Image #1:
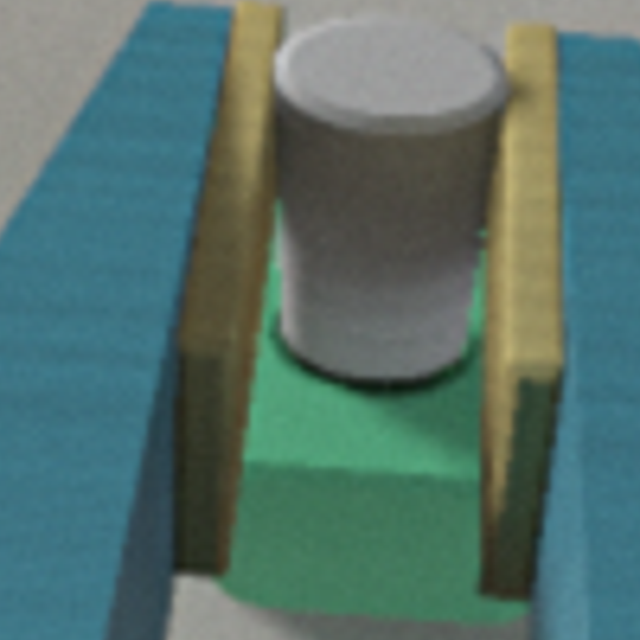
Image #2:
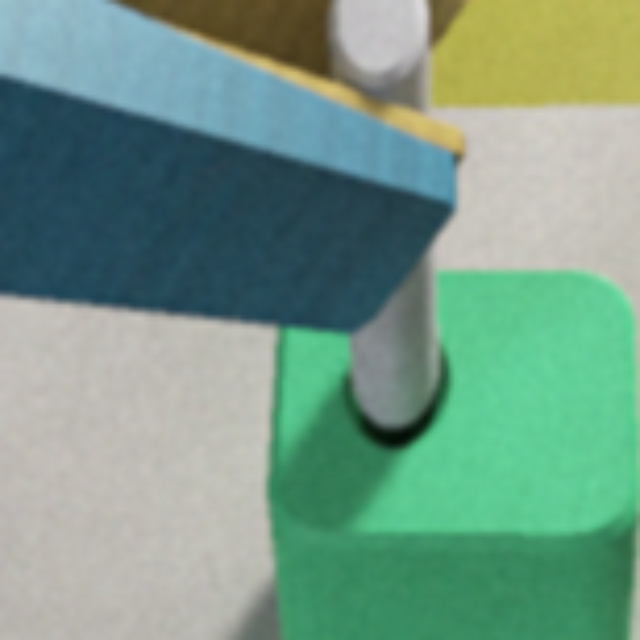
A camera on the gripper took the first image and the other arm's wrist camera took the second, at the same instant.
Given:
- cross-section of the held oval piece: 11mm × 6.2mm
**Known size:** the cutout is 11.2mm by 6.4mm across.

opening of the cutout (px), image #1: (374, 338)
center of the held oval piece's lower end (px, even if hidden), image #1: (374, 332)
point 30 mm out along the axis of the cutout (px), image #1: (391, 117)
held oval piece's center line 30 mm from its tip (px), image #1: (389, 111)
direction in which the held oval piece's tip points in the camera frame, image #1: [-0.04, 0.46, 0.88]
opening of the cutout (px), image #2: (396, 381)
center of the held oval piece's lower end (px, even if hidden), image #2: (395, 371)
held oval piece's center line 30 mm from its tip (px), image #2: (380, 69)
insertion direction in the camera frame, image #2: [0.04, 0.61, 0.79]
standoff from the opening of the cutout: 1.1 mm
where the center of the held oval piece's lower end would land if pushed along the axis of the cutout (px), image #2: (395, 381)
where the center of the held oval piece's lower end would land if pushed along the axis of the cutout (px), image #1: (373, 339)

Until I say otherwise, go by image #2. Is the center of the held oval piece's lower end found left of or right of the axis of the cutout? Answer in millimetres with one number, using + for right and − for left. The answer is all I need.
-0.1

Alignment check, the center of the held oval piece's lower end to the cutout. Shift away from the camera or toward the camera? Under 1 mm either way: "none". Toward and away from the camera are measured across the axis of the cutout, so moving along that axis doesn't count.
none

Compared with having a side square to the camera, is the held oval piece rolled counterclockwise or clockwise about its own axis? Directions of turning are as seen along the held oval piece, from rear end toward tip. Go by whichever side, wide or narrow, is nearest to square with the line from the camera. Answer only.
clockwise
